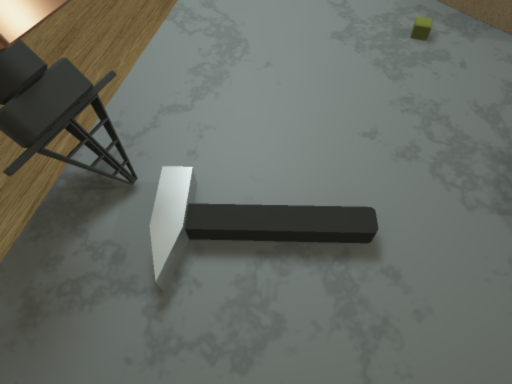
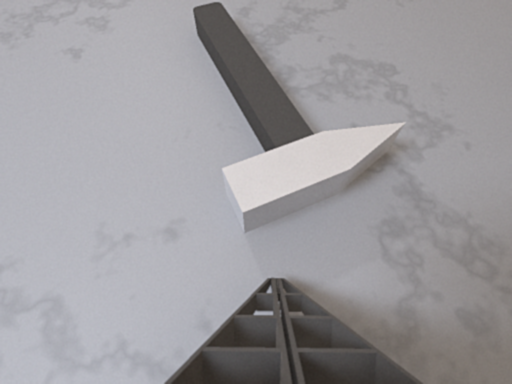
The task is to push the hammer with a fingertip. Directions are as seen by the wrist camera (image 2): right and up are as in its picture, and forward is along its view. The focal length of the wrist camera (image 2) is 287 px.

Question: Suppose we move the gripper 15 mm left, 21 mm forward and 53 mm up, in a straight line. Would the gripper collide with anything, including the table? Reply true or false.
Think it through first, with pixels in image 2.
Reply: Path of the gripper's tip: (275, 281) to (246, 178)
Height above the table: 7 mm to 14 mm
After 31 mm, a finger hits the hammer at (252, 221).
Answer: true
